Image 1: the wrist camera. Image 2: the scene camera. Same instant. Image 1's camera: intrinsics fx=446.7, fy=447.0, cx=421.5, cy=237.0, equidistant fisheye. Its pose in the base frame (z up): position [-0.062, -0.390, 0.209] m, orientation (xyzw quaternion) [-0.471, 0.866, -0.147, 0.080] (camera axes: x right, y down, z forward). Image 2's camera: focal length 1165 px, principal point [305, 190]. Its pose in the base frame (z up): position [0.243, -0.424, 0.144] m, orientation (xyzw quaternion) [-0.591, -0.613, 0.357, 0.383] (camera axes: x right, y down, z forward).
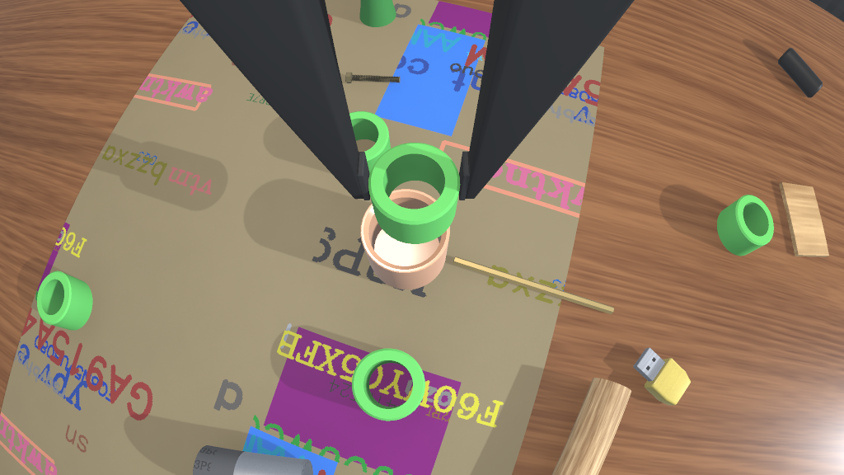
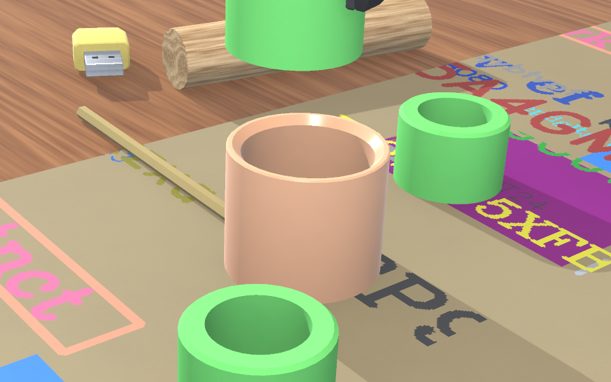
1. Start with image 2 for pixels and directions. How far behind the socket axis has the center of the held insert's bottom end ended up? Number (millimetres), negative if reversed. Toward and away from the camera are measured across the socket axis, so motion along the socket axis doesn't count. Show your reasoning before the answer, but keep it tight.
Image 2: lower end at [293, 46], socket at [308, 144]
Image 1: lower end at [415, 205], socket at [405, 229]
Let g be the gap along the axis, d the offset away from image 2's camera, and s the offset to the right in image 2
s ≈ -4.4 mm
In image 2 it looks 21.8 mm out along the axis: 0.91 g + 0.42 d = 21.8
In image 1 it looks 8.6 mm out along the axis: 0.35 g - 0.84 d - 0.41 s = 8.6
Solving: g = 23.2 mm, d = 1.6 mm
Answer: 1.6
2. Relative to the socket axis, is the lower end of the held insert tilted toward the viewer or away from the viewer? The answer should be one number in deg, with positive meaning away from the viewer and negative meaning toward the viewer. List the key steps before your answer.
If it were straight, the held insert would be seen about 70° from end-on
It's seen about 70° from end-on
Its upper end leans 70 - 70 = 0°
Answer: 0
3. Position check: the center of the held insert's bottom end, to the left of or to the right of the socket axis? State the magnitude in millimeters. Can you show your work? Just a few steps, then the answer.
Lower end at [293, 46], socket at [308, 144]
Gap along the axis ≈ 23.3 mm
Pushed straight in, it lands at [289, 140]
Its miss has a component of 18.9 px to the left
Scale that way ≈ 4.31 px/mm
Offset = 18.9 / 4.31 = 4.4 mm
Answer: Left, 4.4 mm
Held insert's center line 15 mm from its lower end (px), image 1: [414, 187]
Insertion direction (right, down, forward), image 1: [0.00, 0.33, 0.94]
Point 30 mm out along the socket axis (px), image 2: [314, 20]
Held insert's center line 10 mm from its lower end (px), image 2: [295, 2]
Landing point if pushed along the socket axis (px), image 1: [415, 226]
